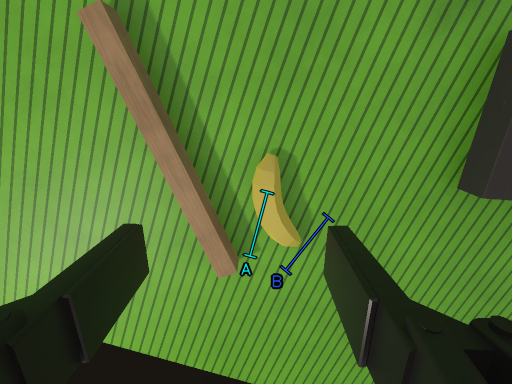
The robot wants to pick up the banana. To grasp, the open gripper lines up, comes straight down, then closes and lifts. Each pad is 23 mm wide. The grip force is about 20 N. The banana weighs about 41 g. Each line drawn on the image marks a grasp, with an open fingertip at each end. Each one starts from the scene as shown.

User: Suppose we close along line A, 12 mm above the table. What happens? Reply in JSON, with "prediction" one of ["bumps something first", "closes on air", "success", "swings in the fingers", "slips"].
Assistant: {"prediction": "bumps something first"}

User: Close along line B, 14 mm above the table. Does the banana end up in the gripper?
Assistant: No
